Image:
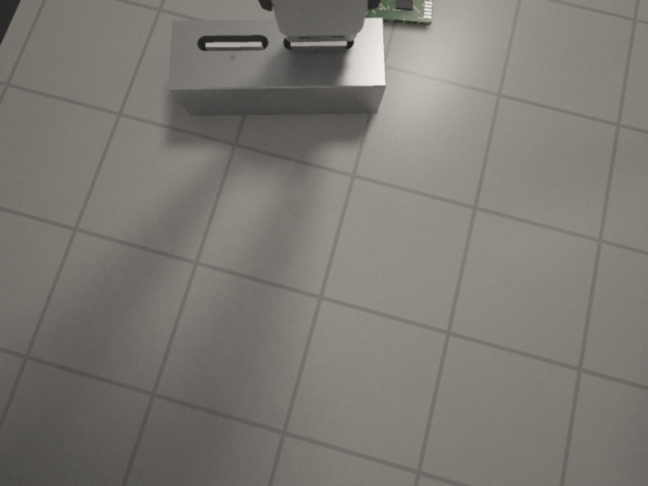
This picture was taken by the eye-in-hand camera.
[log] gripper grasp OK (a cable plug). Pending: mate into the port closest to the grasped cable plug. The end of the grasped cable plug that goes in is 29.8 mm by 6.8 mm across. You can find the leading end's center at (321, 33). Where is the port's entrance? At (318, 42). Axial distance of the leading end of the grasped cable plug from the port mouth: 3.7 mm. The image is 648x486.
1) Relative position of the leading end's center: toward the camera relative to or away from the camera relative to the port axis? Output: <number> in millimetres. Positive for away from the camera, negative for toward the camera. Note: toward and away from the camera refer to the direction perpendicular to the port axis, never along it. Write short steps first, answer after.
Leading end at (321, 33), port at (318, 42)
Gap along the axis ≈ 3.7 mm
Pushed straight in, it lands at (321, 41)
Its miss has a component of 0.8 px away from the camera
Scale that way ≈ 2.14 px/mm
Offset = 0.8 / 2.14 = 0.4 mm
So: 0.4
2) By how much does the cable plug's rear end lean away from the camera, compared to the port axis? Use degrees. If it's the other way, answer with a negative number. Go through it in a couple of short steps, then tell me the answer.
If it were straight, the cable plug would be seen about 45° from end-on
It's seen about 34° from end-on
Its rear end leans 45 - 34 = 11° toward the camera, so its leading end points away from the camera
So: -11
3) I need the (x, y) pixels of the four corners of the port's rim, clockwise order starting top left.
(283, 34), (353, 33), (354, 49), (283, 50)
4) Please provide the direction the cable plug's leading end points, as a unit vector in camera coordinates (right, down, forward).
[0.01, -0.08, 1.00]
